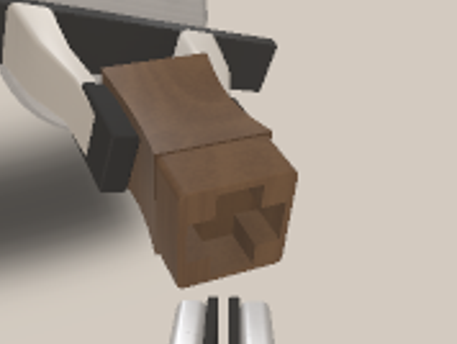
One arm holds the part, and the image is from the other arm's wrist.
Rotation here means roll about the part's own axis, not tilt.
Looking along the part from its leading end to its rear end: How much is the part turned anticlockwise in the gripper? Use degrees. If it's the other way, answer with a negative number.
15.4
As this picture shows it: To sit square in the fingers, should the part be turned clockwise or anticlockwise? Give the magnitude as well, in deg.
15.4 degrees clockwise
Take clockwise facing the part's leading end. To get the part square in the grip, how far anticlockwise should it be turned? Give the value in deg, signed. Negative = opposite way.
-15.4
